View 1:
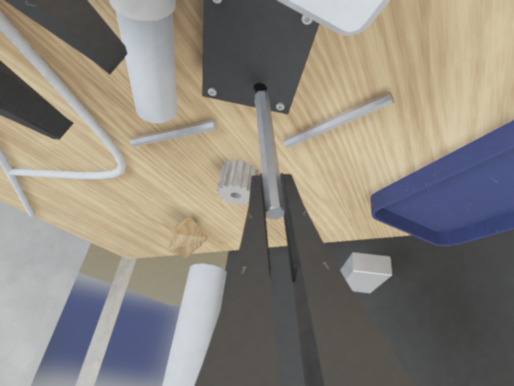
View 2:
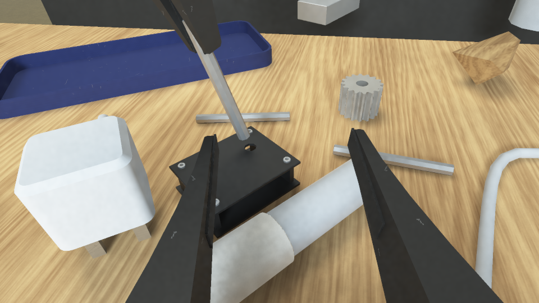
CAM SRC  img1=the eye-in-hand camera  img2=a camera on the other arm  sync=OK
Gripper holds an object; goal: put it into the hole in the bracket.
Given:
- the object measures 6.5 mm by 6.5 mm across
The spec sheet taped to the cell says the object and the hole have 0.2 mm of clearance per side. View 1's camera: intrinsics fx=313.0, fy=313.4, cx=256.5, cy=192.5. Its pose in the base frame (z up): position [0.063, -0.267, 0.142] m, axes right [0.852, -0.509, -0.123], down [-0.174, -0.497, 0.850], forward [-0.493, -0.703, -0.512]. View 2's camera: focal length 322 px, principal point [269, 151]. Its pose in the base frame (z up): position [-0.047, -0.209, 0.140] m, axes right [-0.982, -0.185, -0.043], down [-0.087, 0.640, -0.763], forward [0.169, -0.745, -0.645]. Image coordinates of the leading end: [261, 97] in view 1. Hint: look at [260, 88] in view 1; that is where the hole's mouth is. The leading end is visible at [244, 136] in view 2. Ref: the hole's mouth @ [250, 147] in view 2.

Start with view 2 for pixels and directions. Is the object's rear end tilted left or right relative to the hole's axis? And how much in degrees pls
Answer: Left, 15 degrees
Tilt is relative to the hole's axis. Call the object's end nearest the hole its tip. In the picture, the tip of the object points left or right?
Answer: right
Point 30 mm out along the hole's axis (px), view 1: [252, 134]
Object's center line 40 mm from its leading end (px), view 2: [216, 77]
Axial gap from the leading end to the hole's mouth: 8.2 mm
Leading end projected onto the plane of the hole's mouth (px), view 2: [245, 147]
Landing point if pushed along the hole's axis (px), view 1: [263, 85]
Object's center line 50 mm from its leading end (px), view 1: [270, 170]
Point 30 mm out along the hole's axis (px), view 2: [245, 103]
